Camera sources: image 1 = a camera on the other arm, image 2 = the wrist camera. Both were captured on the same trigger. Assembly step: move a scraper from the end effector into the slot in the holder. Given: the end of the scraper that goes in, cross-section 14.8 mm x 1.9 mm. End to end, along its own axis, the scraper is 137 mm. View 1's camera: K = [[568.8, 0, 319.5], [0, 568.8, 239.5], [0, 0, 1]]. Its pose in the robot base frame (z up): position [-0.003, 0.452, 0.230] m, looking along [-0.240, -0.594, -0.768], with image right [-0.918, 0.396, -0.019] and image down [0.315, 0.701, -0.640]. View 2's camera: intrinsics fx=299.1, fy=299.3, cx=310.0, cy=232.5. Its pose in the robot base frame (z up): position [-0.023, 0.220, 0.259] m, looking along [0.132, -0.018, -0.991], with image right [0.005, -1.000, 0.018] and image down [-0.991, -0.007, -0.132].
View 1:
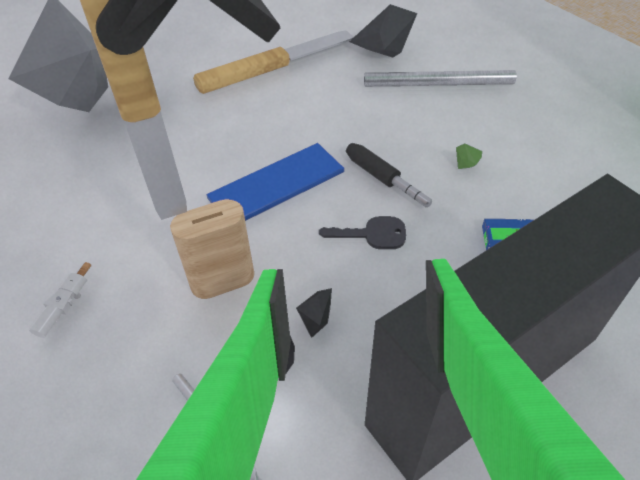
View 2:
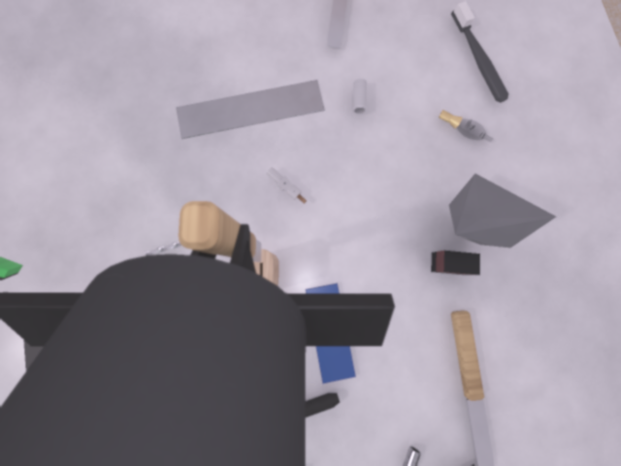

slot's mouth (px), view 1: (207, 217)
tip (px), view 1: (174, 215)
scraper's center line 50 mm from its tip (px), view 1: (147, 133)
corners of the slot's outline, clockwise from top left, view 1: (191, 220), (221, 211), (223, 214), (192, 224)
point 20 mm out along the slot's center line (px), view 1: (200, 189)
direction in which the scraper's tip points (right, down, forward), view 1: [0.02, 0.64, 0.77]
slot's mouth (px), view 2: (261, 272)
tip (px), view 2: (260, 252)
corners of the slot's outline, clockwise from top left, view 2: (259, 262), (263, 262), (262, 282), (259, 282)
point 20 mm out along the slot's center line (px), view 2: (257, 272)
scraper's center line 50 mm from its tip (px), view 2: (248, 247)
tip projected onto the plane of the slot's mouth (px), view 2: (262, 253)
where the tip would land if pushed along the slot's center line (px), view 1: (177, 226)
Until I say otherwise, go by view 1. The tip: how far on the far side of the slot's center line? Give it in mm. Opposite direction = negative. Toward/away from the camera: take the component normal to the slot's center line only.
0
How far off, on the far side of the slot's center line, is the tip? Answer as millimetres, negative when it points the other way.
0
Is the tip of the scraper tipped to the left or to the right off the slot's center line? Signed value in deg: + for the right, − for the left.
0
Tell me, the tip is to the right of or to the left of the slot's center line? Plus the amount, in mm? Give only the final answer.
left, 15 mm
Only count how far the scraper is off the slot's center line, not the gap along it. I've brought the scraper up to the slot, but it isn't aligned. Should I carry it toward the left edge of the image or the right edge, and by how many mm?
The right edge, 15 mm
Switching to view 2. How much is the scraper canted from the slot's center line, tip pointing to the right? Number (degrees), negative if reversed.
0
